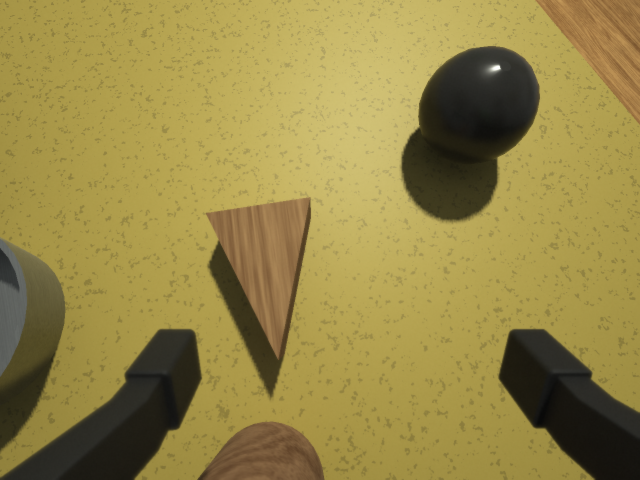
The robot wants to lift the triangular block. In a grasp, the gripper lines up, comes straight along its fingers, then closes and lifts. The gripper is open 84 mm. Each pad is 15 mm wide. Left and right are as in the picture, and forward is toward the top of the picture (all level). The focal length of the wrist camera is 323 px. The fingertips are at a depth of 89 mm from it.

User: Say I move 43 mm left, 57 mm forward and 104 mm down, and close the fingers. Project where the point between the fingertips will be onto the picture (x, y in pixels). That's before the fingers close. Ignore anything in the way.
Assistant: [264, 247]

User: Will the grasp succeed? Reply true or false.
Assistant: true
